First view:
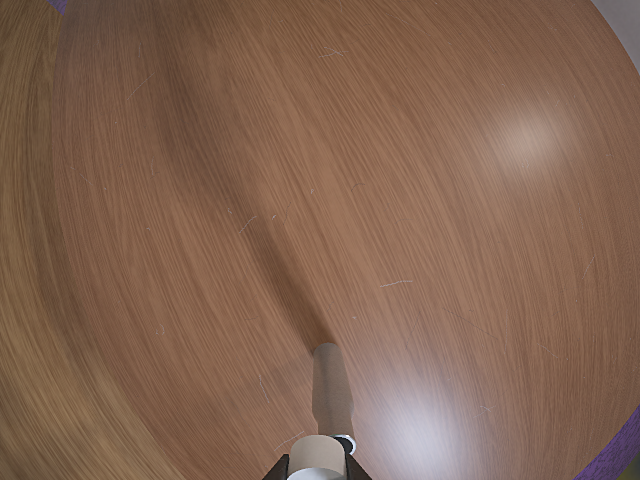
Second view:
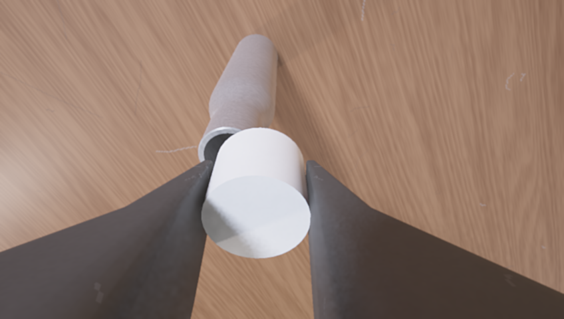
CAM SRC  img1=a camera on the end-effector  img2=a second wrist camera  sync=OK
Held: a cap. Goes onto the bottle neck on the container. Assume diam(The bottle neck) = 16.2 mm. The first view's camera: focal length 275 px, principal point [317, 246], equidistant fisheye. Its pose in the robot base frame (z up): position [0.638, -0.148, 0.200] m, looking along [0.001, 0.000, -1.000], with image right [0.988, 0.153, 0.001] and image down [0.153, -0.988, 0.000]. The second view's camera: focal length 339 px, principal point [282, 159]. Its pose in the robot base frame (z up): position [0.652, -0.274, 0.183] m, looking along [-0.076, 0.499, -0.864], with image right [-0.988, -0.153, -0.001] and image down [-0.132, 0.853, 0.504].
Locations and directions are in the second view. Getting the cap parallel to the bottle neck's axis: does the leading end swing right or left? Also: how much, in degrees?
Right, 1°
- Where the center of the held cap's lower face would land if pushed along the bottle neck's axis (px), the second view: [261, 158]
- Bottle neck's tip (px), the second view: [229, 156]
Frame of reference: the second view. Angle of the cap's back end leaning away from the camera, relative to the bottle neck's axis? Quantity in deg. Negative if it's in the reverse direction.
1
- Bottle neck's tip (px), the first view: [337, 448]
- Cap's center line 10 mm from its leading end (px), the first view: [317, 469]
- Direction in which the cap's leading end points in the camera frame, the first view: [0.01, 0.02, 1.00]
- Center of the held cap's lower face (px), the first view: [317, 453]
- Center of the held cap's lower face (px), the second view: [260, 166]
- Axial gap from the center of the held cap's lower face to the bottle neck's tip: 4.1 mm
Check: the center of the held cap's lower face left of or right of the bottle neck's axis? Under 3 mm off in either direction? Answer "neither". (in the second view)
Right
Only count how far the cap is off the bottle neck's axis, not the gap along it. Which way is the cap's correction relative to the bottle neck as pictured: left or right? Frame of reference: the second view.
Left
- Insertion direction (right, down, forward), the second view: [0.00, -0.50, 0.86]
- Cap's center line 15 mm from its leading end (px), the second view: [257, 205]
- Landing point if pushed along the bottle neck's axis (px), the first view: [317, 447]
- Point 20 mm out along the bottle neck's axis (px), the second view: [216, 203]
